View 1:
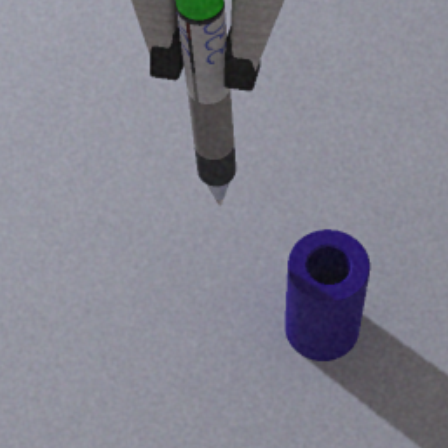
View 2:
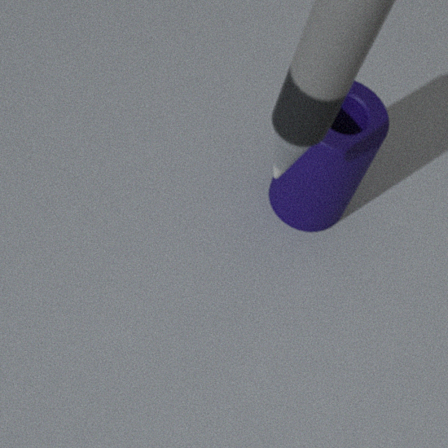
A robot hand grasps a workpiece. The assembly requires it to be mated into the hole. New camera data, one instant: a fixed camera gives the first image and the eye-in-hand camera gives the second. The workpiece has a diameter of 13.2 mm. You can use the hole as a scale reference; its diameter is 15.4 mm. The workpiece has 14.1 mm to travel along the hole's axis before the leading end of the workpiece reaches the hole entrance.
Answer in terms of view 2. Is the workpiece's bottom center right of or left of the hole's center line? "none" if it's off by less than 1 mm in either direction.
Left

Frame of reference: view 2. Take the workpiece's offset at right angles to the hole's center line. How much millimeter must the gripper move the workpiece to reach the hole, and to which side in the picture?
11.3 mm to the right

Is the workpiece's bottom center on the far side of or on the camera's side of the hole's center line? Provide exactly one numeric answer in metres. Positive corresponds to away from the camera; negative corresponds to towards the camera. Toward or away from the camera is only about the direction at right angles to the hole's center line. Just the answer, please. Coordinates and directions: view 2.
-0.0409

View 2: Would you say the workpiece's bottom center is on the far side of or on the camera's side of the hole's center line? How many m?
Camera's side, 0.0409 m

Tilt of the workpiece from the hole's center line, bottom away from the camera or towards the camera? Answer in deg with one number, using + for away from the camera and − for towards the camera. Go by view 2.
1

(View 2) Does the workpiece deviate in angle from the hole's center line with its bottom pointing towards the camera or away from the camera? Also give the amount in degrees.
Away, 1 deg

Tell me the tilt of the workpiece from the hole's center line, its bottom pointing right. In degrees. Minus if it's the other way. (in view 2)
-3

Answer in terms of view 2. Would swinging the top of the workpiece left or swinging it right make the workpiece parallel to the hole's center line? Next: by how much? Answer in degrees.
Left, 3 deg
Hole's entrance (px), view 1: (329, 264)
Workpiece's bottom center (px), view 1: (220, 203)
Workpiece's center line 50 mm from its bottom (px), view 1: (212, 130)
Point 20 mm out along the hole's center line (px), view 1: (331, 238)
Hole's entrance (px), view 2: (345, 113)
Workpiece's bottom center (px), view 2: (276, 176)
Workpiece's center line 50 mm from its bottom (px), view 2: (331, 51)
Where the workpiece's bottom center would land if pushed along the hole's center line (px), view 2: (266, 202)
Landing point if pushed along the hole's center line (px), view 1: (221, 223)

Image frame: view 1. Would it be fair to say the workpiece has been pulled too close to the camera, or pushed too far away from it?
pushed
